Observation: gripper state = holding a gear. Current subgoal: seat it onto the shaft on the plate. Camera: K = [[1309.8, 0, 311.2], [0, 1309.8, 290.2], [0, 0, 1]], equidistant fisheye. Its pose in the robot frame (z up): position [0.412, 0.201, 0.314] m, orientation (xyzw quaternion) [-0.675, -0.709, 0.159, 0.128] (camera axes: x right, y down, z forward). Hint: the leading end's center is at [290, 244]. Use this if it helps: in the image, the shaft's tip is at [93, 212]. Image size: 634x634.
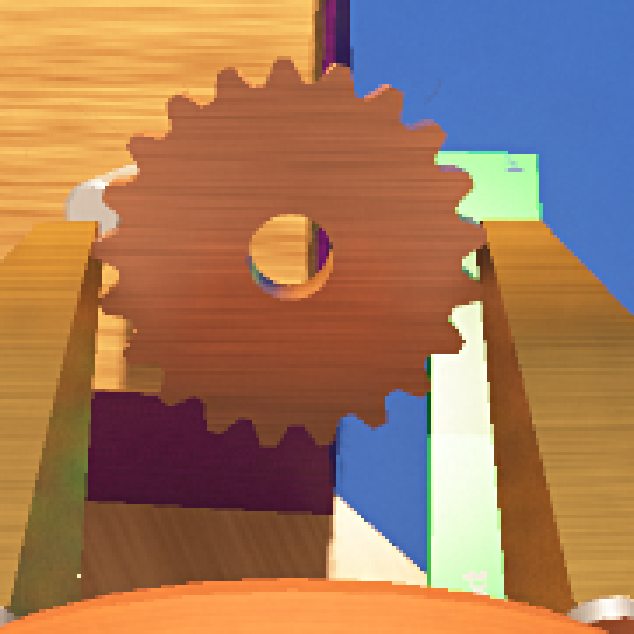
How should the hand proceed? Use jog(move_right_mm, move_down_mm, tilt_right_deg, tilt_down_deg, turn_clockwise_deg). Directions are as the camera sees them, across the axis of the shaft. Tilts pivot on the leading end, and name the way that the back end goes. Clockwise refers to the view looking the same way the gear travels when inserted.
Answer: jog(-24.6, -0.1, -4, 0, 0)
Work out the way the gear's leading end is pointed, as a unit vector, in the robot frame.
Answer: [-0.55, -0.08, -0.83]
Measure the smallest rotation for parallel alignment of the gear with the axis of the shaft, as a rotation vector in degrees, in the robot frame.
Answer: [4, 0, -2]
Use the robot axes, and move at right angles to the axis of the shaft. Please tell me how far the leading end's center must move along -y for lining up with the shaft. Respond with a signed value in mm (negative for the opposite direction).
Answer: 24.6
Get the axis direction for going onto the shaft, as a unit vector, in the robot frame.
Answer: [-0.55, 0.00, -0.84]
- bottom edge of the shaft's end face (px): [93, 238]
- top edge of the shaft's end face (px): [92, 186]
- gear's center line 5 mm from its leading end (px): [290, 252]
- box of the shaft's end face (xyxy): [68, 186, 118, 237]
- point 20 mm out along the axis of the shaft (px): [48, 234]
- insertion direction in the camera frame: [0.06, -0.17, 0.98]
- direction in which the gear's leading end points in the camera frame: [-0.02, -0.17, 0.98]
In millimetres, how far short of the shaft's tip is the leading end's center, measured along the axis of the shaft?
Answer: Hard to tell from nearly end-on: roughly 20 to 36 mm. A side view would help.
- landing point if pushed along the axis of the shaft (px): [308, 213]
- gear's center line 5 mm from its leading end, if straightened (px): [285, 252]
